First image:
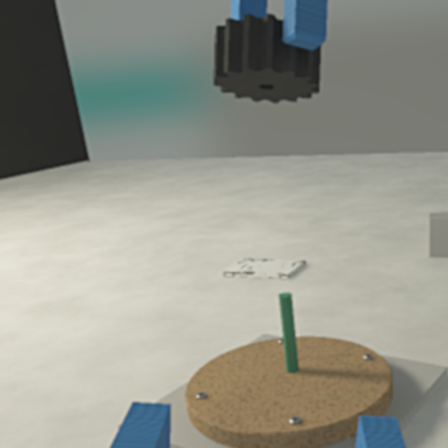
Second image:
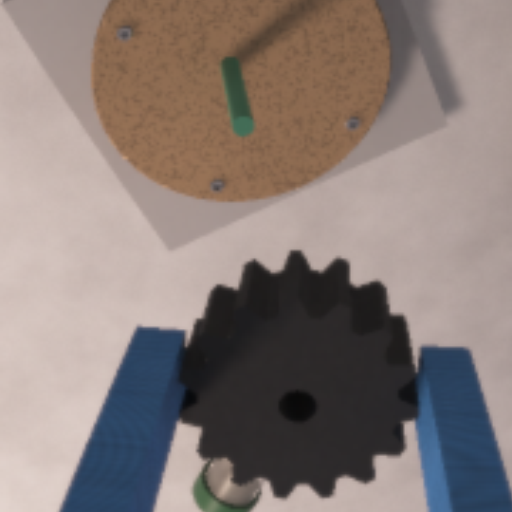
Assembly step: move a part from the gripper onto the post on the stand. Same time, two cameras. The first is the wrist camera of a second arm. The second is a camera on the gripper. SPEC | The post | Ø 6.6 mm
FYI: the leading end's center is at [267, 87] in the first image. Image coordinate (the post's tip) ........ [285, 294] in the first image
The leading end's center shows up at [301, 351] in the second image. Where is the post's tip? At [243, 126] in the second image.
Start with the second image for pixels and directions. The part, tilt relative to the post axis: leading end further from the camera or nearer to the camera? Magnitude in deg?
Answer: Further, 18 deg
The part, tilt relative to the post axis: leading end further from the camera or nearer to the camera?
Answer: Further
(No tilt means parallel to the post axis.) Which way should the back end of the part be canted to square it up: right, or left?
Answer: It should be canted right.
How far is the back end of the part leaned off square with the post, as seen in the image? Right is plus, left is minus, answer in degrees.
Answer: -9°
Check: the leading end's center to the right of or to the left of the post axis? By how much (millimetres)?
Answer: Right, 1.1 mm
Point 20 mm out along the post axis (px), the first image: [281, 253]
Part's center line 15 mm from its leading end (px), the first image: [268, 49]
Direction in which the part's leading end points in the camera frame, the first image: [-0.04, 1.00, 0.08]
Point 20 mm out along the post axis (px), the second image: [251, 164]
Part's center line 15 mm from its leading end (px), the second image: [298, 392]
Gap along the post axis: 90.9 mm
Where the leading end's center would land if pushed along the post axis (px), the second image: [246, 123]
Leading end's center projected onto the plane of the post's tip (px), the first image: [287, 294]
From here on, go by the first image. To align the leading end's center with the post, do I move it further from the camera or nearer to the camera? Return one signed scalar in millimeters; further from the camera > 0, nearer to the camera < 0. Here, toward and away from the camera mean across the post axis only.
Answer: 0.4
